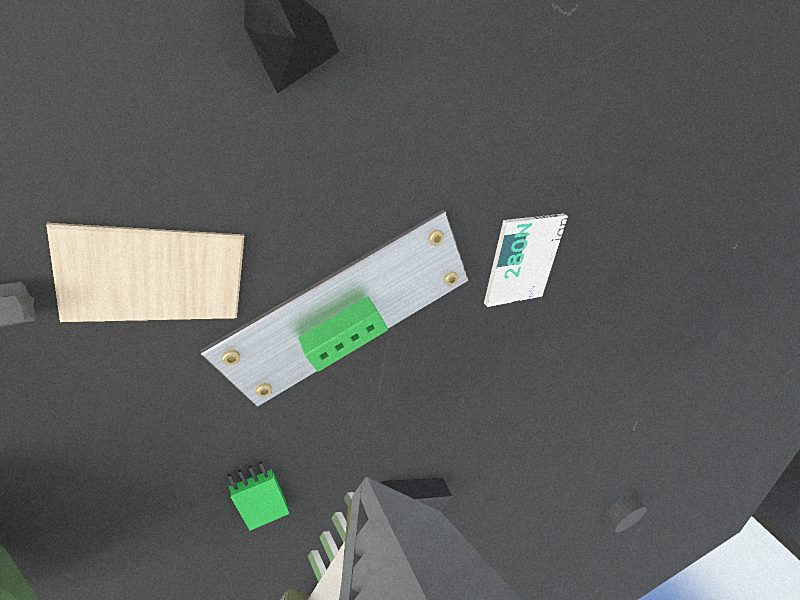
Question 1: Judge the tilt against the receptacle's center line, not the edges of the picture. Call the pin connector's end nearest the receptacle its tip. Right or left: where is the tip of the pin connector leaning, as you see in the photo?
left
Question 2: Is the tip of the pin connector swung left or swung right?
It's swung left.
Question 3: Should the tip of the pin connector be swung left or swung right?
It should be swung right.
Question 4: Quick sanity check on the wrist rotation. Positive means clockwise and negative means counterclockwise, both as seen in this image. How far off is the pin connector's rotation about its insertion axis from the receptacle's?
-32°
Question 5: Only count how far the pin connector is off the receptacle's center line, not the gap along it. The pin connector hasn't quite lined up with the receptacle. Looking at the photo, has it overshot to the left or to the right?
It has overshot to the left.
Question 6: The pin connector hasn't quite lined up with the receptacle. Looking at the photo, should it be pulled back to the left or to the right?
It should be pulled back to the right.
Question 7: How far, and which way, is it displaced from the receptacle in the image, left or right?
19 mm left
